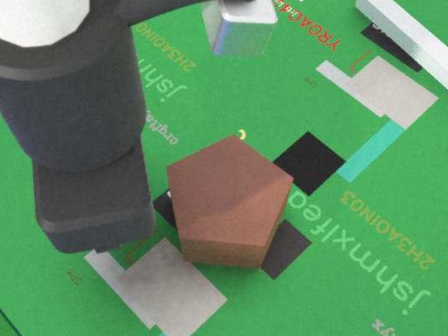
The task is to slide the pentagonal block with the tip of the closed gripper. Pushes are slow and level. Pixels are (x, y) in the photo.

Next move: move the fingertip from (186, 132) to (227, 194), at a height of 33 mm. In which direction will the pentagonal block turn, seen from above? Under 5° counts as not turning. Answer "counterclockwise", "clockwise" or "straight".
straight
